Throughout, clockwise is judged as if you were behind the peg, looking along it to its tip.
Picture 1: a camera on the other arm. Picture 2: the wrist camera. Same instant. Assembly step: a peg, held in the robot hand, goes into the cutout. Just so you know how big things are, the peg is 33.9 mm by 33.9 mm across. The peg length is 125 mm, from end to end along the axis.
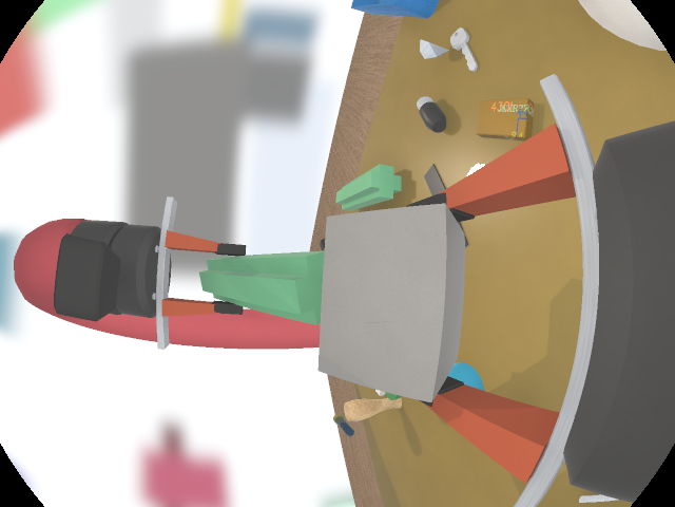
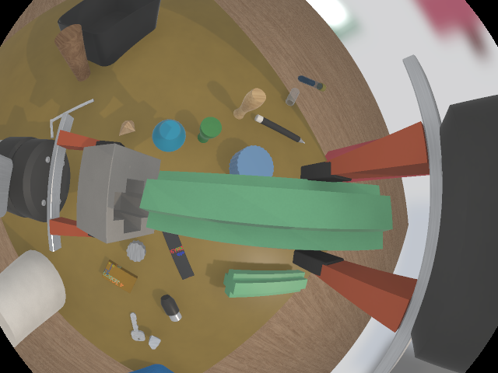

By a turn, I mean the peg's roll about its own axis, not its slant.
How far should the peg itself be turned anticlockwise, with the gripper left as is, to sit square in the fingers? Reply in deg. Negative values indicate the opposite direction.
+16
